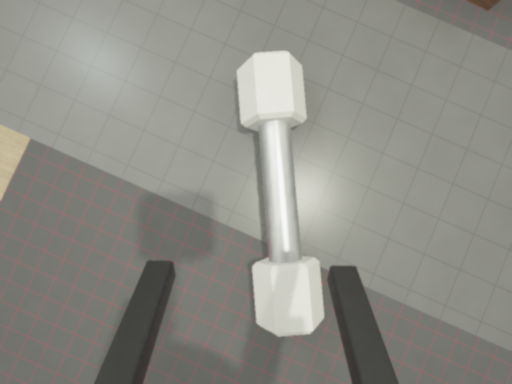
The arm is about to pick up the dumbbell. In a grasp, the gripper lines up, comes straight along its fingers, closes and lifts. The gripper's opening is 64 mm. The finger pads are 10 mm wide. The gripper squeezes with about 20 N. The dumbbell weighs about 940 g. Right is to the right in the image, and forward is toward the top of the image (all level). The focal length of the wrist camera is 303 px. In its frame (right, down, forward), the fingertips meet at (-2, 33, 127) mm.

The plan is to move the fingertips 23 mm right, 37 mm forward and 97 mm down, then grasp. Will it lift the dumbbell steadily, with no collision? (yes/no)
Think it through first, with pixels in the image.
Open fingertips: (240, 191) and (326, 194)
Their height above the table: 20 mm
Way in: clear.
The fingers overlap it by 20 mm from their tips.
Width at the pads: 24 mm
Once gripped, the pads press on it about 5° from head-on.
Weight: about 940 g
Center of mass: (279, 191)
The pads can hold that.
Answer: yes

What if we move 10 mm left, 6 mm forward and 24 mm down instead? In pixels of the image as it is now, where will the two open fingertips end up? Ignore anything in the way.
(166, 246) and (295, 250)
